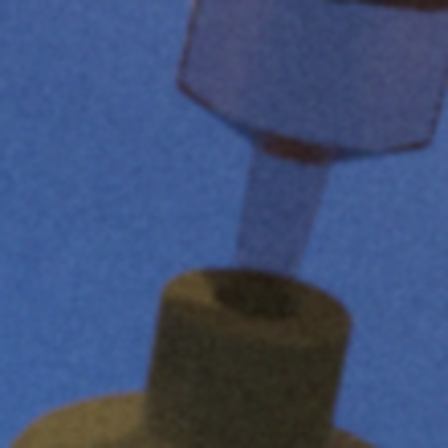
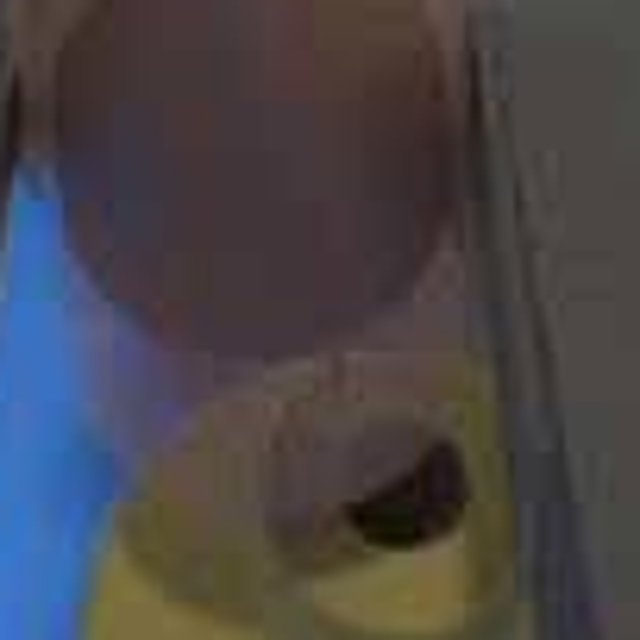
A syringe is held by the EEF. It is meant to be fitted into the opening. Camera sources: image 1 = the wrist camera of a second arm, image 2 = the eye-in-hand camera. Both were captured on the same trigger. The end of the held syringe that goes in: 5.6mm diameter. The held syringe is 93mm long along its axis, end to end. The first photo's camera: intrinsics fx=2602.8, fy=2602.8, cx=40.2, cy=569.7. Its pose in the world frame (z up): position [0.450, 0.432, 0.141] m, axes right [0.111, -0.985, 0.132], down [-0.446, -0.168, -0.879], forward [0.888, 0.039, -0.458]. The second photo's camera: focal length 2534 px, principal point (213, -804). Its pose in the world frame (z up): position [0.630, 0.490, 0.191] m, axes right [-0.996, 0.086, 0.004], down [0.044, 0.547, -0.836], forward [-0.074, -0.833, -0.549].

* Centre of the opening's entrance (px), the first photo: (258, 301)
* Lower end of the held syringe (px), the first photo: (265, 267)
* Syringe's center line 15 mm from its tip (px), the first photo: (317, 54)
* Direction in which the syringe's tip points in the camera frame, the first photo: [-0.20, 0.90, 0.38]
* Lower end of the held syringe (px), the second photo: (290, 479)
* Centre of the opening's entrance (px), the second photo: (400, 482)
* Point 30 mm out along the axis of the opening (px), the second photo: (435, 54)
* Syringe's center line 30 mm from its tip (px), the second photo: (238, 17)
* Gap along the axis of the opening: 0.6 mm
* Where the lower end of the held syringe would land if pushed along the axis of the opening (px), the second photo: (289, 487)
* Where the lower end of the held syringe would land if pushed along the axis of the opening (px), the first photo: (263, 275)

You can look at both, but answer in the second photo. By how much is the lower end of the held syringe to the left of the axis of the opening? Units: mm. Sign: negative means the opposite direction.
5.0

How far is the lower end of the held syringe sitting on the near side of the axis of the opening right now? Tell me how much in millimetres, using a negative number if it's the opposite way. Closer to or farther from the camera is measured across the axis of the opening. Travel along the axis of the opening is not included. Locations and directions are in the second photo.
0.7

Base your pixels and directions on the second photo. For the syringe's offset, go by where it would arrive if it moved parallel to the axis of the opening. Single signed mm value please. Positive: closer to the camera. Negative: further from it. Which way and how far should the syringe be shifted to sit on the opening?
-0.7

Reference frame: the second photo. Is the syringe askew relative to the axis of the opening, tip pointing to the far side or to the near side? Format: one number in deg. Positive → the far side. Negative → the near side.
-2.6

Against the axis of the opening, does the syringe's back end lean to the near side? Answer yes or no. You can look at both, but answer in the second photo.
No

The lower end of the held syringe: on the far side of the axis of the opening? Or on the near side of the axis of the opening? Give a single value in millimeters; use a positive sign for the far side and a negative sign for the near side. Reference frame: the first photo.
5.1

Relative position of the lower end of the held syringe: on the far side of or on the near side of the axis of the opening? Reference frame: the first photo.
Far side
